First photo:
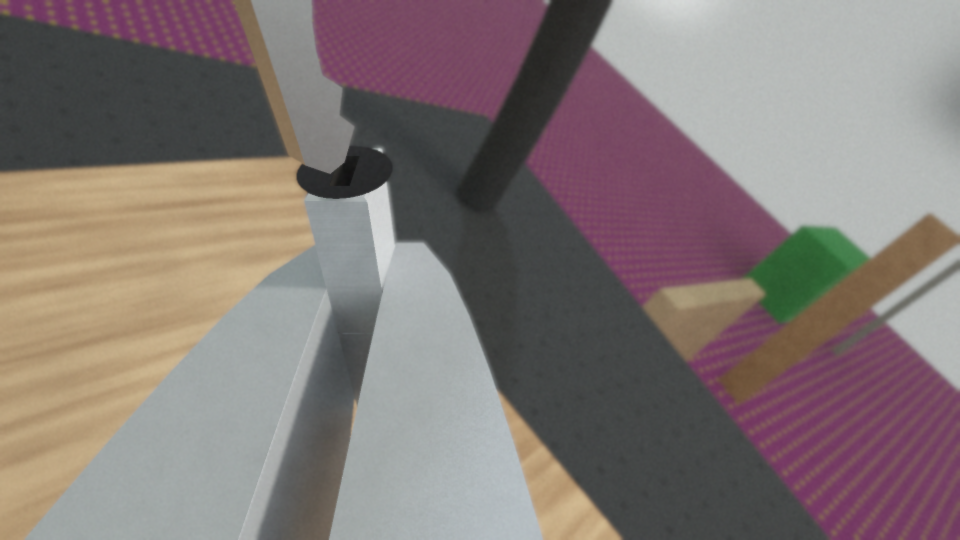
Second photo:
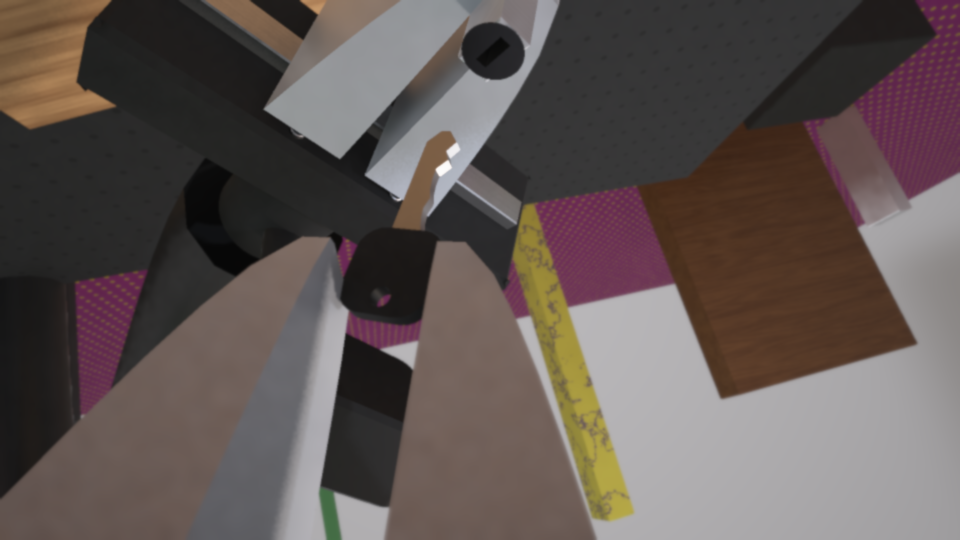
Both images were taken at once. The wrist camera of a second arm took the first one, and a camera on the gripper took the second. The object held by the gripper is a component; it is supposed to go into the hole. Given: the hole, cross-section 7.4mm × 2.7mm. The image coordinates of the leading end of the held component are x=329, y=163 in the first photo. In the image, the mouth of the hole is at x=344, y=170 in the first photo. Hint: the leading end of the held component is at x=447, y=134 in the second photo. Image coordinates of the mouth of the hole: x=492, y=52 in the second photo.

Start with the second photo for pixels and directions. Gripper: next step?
Swing the component's tail end 5° right and 9° closer to the camera, pivoting on its tip. Turn it 34° counterclockwise, as seen from its tail end. Move the component 5 mm right and 15 mm closer to the camera. Then guide it straight in.

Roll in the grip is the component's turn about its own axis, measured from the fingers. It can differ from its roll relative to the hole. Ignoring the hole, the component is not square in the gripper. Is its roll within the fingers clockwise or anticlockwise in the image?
Anticlockwise

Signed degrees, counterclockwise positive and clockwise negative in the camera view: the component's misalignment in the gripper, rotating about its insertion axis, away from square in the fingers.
16°
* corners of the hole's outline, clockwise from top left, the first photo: x=340, y=156, x=359, y=156, x=349, y=186, x=329, y=186
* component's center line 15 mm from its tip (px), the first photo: x=289, y=24
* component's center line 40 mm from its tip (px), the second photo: x=383, y=302
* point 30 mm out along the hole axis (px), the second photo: x=468, y=156
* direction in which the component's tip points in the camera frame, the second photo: [0.27, -0.86, 0.42]
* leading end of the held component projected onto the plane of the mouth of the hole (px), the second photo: x=456, y=102
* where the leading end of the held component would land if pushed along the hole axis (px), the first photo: x=345, y=243

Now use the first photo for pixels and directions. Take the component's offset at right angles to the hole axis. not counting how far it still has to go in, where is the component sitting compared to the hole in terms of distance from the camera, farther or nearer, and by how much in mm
nearer, 15 mm

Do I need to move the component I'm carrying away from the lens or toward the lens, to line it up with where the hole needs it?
I need to move it away from the lens.
